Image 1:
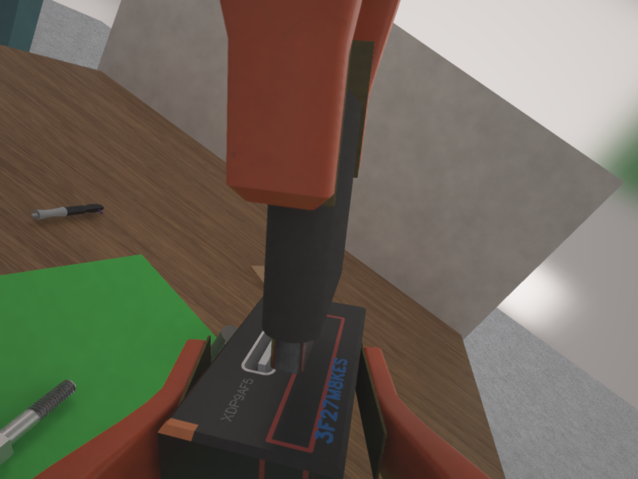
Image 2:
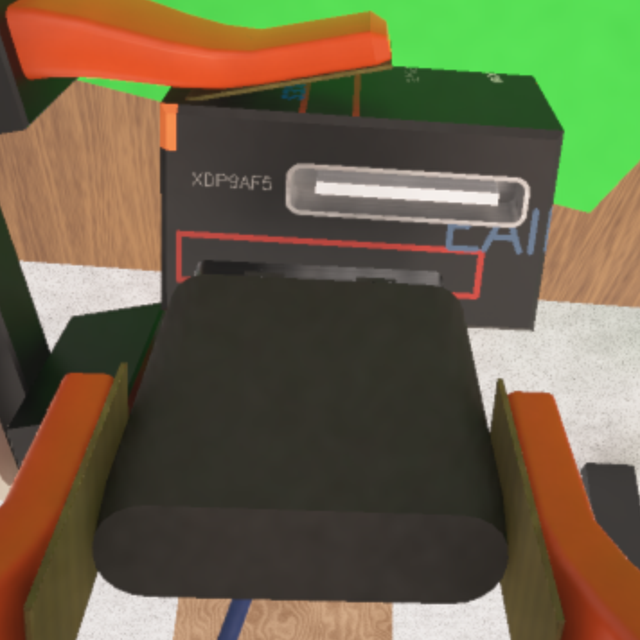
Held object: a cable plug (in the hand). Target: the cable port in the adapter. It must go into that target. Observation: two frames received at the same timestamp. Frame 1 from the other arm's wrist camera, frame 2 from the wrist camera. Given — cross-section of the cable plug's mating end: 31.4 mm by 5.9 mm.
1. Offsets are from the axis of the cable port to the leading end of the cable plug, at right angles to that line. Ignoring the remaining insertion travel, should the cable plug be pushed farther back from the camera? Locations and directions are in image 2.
No.
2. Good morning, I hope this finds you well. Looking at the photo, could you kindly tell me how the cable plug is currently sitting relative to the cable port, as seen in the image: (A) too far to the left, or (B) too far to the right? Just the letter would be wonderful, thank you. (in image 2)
A
